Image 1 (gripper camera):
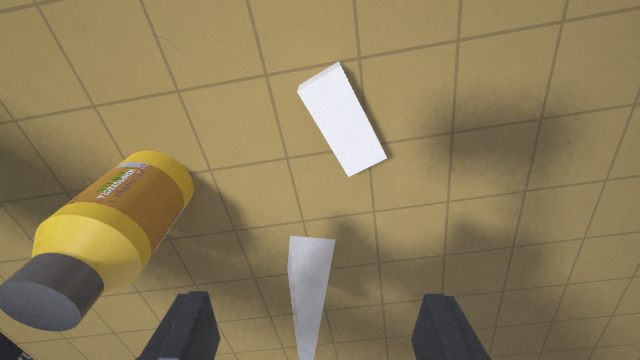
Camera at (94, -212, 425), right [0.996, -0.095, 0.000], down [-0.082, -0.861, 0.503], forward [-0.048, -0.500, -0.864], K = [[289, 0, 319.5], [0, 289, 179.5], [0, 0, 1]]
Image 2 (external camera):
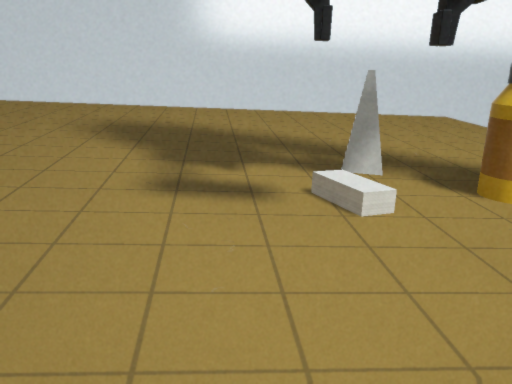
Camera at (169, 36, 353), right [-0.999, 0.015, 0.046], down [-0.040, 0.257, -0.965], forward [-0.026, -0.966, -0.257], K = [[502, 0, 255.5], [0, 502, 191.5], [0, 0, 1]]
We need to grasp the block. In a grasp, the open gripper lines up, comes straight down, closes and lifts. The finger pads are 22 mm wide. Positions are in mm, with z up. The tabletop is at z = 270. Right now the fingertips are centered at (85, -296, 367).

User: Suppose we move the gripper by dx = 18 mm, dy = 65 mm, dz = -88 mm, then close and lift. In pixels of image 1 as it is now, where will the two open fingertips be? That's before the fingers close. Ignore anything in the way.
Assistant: (274, 56) and (412, 58)

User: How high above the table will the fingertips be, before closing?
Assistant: 8 mm

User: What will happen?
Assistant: It slips out as the fingers close.

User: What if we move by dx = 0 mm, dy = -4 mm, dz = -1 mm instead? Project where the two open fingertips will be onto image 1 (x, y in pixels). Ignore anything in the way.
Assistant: (220, 319) and (414, 321)

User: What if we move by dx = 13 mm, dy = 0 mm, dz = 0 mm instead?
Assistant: (254, 313) and (456, 315)

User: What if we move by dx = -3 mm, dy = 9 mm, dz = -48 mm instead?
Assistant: (236, 206) and (380, 208)

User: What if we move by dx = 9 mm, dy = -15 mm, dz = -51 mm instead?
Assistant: (273, 240) and (403, 241)
